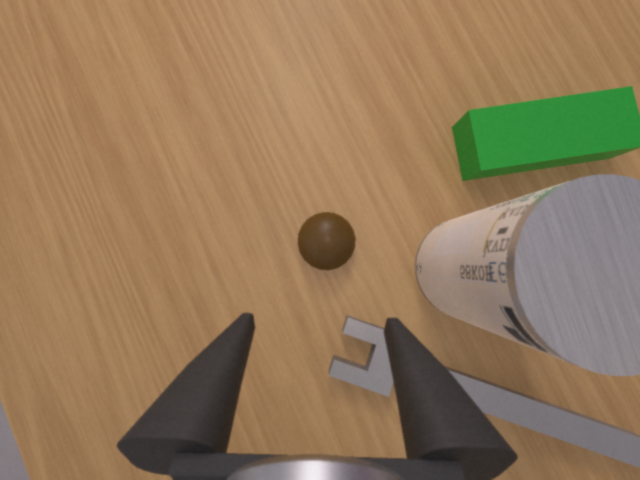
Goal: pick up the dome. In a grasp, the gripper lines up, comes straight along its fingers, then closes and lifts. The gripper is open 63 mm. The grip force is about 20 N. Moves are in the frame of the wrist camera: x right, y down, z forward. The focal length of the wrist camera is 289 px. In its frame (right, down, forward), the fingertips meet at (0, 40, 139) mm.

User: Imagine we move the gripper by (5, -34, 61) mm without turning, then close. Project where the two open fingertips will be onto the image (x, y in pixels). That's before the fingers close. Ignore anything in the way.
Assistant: (282, 247) and (372, 250)

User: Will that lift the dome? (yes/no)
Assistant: no
